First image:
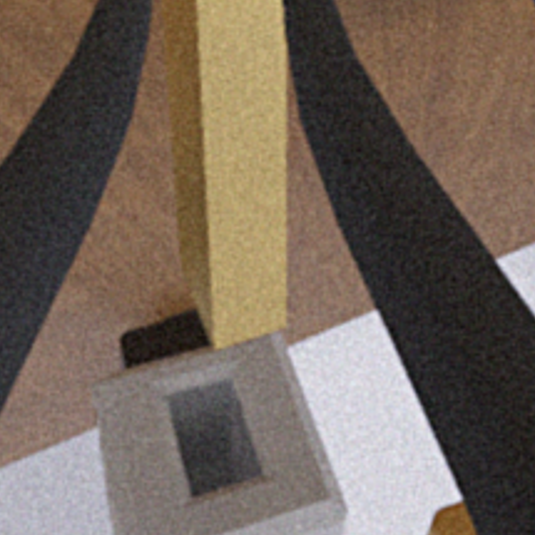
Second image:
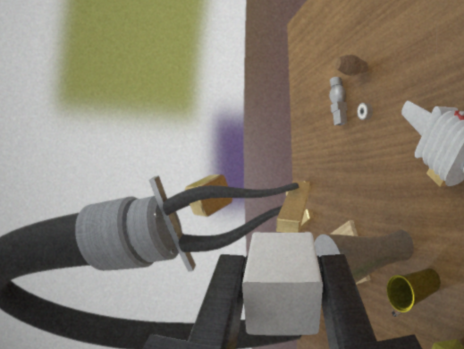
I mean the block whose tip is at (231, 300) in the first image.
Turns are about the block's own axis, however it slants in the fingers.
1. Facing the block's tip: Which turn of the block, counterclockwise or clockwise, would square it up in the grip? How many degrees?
Counterclockwise, 19.9°

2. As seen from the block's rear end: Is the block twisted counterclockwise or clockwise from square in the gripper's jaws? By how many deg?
Counterclockwise, 19.9°

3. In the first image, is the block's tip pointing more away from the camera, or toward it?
Away
